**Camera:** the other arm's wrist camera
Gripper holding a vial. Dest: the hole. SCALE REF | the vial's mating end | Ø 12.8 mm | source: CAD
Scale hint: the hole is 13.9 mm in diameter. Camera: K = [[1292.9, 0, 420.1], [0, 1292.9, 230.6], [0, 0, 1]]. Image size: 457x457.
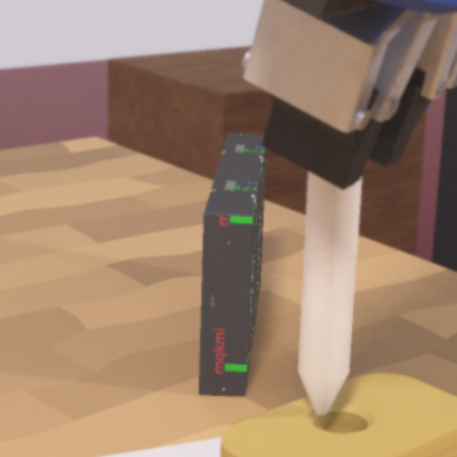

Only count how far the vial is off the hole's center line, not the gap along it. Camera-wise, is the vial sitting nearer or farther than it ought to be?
farther
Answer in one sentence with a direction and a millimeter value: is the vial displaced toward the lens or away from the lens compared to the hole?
It is displaced 2.5 mm away from the lens.
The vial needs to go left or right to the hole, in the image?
Right
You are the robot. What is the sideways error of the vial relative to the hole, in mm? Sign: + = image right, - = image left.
-5.1 mm
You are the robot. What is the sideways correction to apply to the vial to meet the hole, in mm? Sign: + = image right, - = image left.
+5.1 mm
